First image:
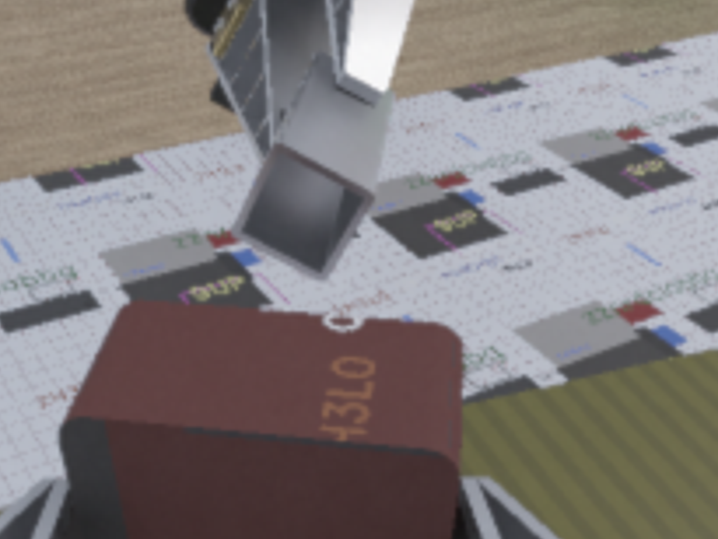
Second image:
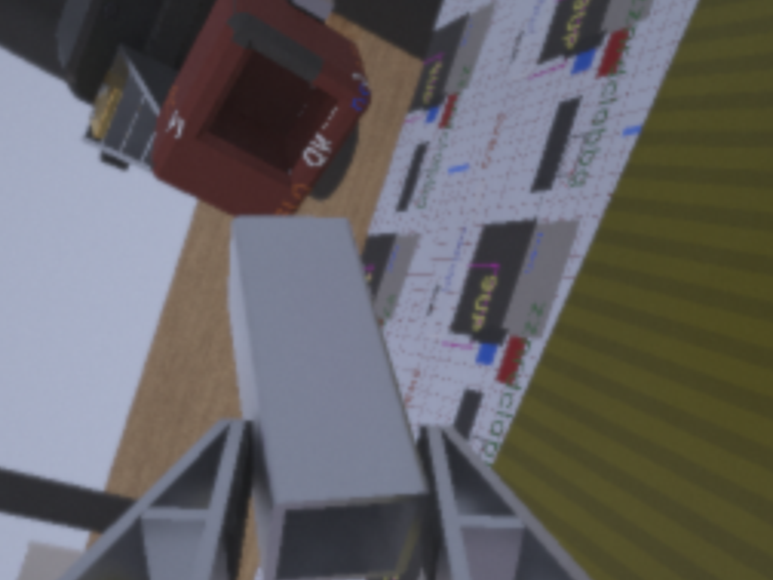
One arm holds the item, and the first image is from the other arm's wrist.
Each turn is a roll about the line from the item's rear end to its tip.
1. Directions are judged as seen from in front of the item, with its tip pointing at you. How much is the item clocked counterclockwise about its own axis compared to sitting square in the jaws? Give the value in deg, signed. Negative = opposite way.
7
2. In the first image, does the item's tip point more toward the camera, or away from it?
toward
